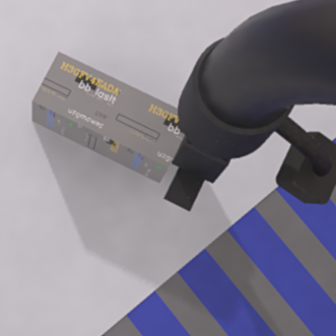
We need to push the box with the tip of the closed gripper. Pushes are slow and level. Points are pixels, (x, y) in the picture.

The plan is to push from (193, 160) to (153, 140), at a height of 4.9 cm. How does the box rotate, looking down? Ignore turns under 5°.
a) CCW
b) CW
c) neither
c
